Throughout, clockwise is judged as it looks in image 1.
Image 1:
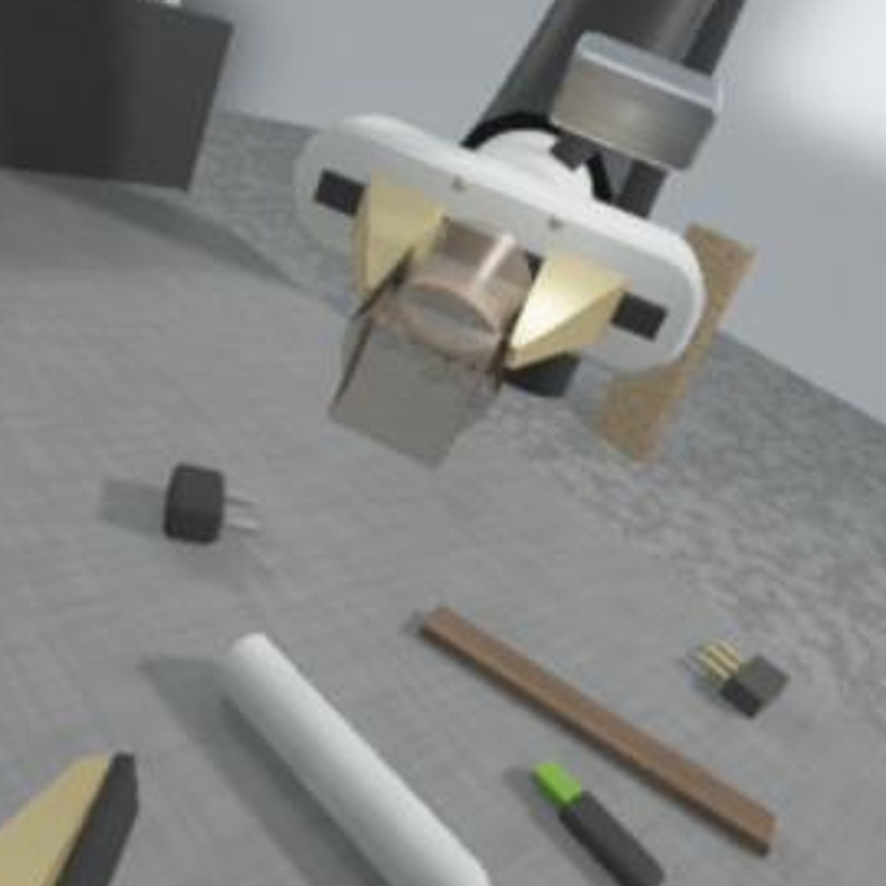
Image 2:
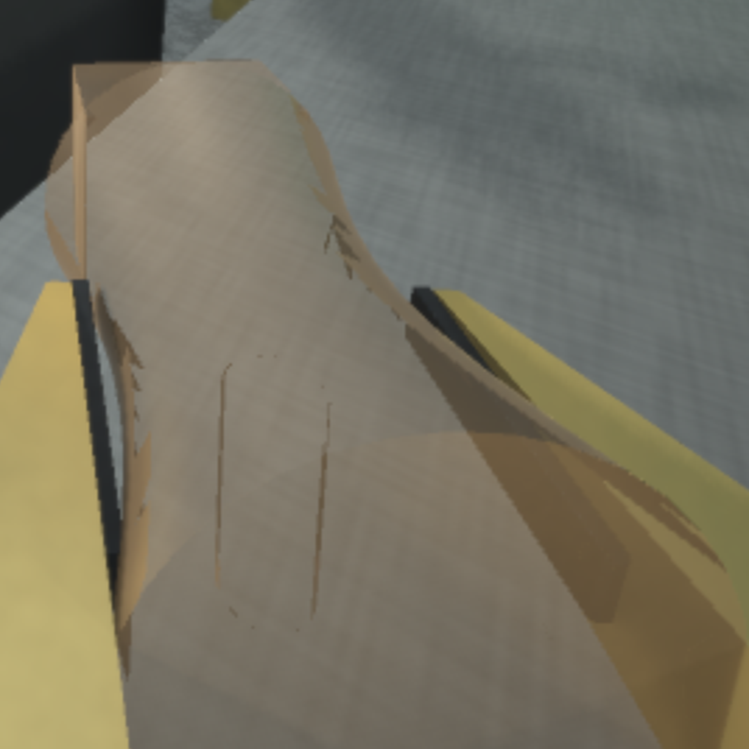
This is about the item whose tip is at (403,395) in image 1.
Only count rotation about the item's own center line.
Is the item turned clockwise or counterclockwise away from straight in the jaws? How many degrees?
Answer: 2° clockwise

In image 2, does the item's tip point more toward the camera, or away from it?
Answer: away

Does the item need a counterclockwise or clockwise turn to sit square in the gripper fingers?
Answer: counterclockwise
